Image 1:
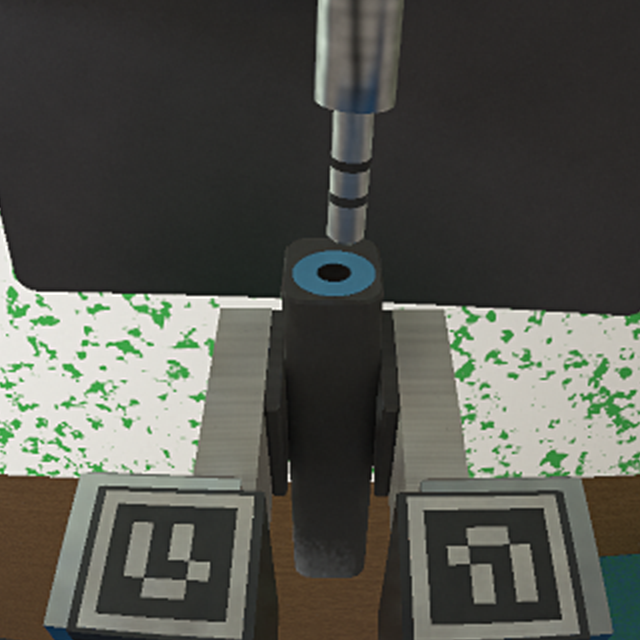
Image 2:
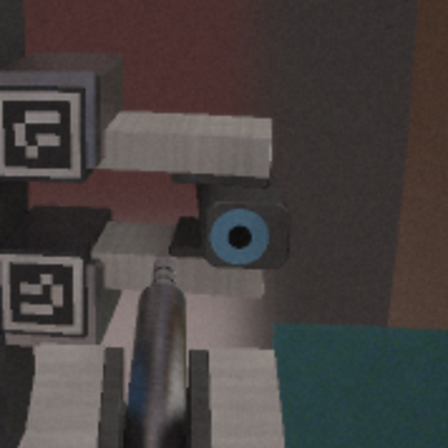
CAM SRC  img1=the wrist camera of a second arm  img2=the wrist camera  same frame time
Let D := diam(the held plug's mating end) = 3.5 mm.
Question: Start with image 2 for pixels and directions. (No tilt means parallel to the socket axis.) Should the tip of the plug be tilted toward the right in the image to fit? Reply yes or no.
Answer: no
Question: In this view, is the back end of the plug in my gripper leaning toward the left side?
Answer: Yes
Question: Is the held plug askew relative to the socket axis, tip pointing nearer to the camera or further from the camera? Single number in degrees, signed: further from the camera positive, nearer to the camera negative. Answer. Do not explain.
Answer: -3
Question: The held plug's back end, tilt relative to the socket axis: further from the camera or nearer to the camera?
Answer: Further
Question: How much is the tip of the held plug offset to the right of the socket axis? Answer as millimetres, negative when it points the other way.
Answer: -12.6
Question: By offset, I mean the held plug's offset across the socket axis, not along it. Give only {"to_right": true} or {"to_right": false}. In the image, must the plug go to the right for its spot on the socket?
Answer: {"to_right": true}
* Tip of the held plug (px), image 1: [345, 238]
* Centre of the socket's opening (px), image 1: [334, 272]
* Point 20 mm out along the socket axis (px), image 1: [333, 113]
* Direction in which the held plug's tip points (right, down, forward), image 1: [-0.02, 0.75, 0.66]
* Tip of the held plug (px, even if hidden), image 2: [164, 265]
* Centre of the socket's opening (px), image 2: [239, 237]
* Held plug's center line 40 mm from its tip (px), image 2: [156, 401]
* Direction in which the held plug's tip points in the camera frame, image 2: [0.06, -0.51, 0.86]
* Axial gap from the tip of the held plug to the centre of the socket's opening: 12.1 mm
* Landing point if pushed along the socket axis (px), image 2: [164, 240]
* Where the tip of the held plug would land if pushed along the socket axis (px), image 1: [343, 338]
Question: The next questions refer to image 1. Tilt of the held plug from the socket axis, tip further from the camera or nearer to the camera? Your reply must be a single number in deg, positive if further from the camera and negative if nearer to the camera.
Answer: 1
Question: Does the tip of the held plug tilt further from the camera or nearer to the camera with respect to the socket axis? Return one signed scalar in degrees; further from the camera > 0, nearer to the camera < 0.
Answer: 1
